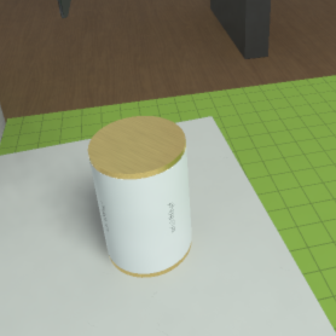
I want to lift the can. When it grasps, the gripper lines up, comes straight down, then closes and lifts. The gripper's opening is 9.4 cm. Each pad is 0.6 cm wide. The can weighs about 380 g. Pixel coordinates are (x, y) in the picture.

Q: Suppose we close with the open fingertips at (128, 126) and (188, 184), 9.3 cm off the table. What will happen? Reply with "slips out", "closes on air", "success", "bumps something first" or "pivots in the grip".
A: success
